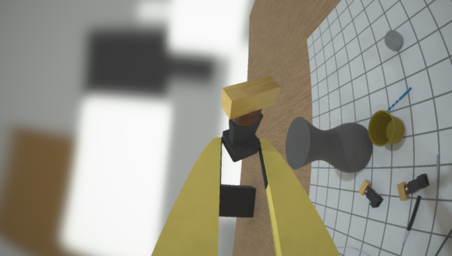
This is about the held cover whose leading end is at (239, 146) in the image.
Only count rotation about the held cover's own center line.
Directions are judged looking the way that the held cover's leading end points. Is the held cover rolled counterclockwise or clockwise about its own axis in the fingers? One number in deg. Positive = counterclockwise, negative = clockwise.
27
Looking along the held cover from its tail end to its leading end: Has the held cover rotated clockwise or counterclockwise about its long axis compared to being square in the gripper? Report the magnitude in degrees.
Counterclockwise, 27°
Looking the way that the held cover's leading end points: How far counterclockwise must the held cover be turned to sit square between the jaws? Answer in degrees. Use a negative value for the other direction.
-27
